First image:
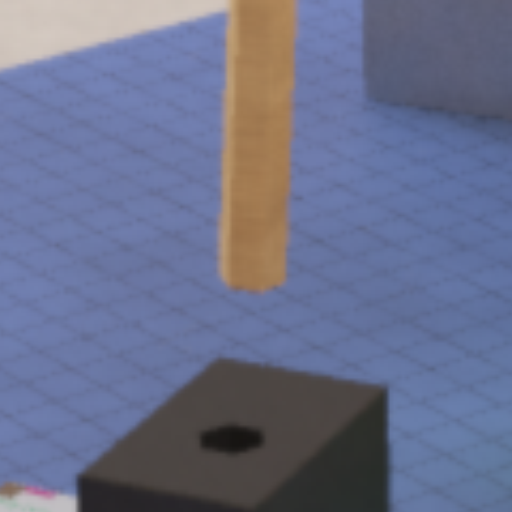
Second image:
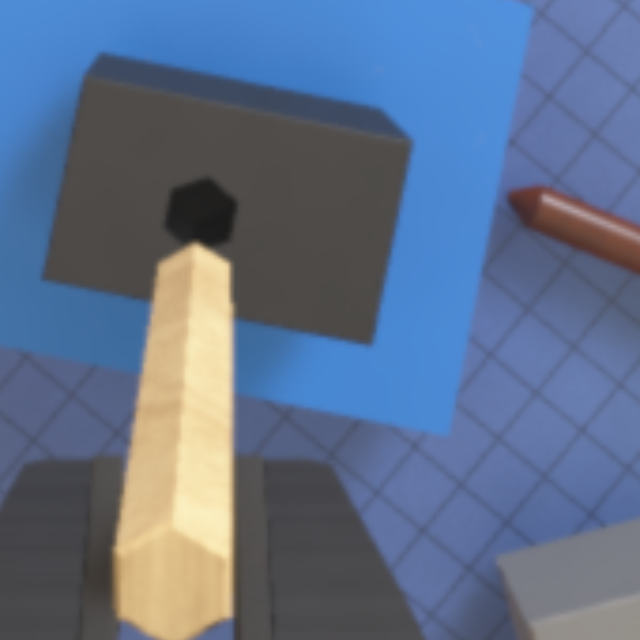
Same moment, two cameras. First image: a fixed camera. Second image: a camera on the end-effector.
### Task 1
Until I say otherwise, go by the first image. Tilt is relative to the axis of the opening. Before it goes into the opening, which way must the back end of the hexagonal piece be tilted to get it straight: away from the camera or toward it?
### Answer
The back end must be tilted 2° away from the camera.
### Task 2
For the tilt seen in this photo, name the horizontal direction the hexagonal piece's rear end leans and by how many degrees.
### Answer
Right, 3°
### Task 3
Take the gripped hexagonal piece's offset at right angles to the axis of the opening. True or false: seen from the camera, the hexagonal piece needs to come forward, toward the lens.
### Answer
False
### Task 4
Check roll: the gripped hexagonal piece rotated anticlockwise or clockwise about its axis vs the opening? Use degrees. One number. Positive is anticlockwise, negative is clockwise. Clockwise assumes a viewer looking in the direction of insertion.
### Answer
11
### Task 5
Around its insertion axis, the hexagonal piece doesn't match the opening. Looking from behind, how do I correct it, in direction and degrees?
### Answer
Clockwise by 11°
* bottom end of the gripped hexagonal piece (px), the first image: [251, 280]
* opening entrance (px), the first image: [232, 439]
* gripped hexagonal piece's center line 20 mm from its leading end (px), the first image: [257, 139]
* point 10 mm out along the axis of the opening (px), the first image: [230, 370]
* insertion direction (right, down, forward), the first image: [0.03, 0.91, 0.40]
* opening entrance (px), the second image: [200, 214]
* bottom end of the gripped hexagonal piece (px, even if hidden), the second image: [194, 282]
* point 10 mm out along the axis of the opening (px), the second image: [201, 229]
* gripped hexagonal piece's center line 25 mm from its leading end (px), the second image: [189, 354]
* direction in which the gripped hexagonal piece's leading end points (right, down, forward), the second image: [0.01, -0.04, 1.00]
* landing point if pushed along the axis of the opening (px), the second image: [195, 242]
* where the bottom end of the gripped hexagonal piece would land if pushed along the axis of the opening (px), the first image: [255, 443]
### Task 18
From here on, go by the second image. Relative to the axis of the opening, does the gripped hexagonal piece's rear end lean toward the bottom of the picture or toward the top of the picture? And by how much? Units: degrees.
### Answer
down, 4°
